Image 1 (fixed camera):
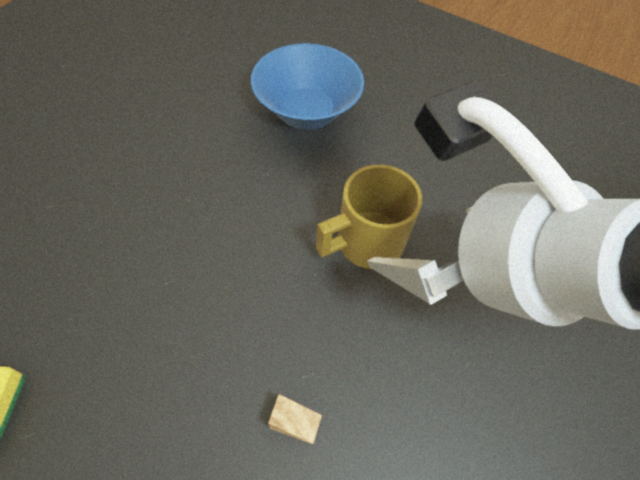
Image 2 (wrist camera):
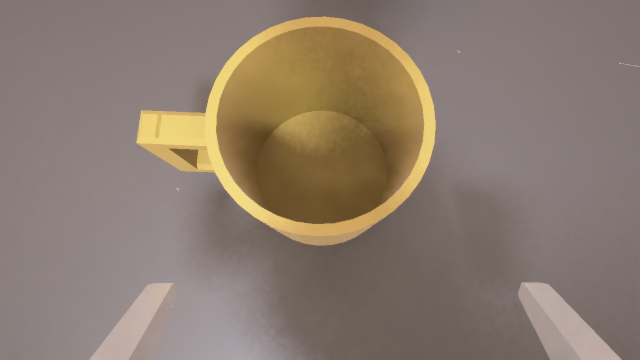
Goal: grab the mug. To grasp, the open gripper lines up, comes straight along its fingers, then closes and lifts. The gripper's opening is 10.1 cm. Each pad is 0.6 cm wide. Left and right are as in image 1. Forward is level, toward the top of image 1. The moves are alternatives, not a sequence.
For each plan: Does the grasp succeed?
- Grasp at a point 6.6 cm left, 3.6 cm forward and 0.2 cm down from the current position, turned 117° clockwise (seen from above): No
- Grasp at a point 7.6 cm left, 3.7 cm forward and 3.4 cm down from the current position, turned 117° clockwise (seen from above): Yes
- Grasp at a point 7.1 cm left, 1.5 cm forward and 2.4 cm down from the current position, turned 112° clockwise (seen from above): Yes
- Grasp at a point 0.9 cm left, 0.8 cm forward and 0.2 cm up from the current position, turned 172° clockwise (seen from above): No
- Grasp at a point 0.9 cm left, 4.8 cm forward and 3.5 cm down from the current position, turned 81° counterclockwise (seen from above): No
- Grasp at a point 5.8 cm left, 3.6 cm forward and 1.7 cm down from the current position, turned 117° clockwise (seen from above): Yes
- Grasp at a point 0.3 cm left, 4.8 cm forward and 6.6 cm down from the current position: No
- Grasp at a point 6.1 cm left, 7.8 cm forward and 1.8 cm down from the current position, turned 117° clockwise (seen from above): No
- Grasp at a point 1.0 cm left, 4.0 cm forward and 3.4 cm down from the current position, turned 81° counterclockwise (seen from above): No
